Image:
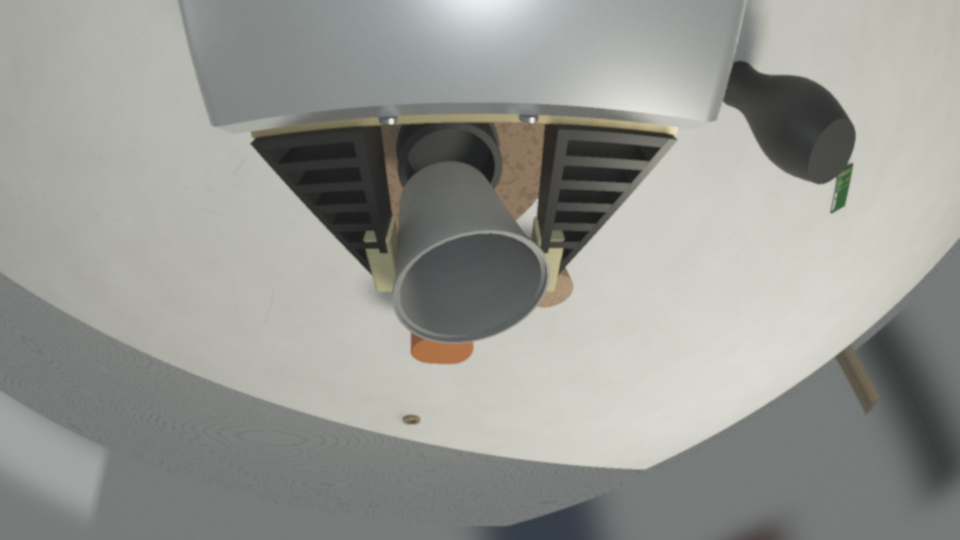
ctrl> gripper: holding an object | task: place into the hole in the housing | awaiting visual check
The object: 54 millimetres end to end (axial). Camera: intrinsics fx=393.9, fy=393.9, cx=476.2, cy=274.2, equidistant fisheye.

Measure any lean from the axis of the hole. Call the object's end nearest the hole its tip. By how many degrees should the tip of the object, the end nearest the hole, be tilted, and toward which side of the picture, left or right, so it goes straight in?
7° to the right
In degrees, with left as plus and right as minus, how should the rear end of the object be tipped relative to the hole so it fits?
+7°
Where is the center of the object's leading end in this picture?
[445, 202]
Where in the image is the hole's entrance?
[450, 169]
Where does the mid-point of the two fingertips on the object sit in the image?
[465, 279]
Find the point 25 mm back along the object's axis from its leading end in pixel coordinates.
[456, 239]
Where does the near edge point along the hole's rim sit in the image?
[446, 129]
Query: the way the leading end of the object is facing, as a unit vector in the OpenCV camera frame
[-0.22, -0.69, 0.69]
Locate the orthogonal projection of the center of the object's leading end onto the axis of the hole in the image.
[454, 205]
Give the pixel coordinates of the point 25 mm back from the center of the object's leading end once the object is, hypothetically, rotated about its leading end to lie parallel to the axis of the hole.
[449, 239]
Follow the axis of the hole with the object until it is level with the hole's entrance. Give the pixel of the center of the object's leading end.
[442, 167]
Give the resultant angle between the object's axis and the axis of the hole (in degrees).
7
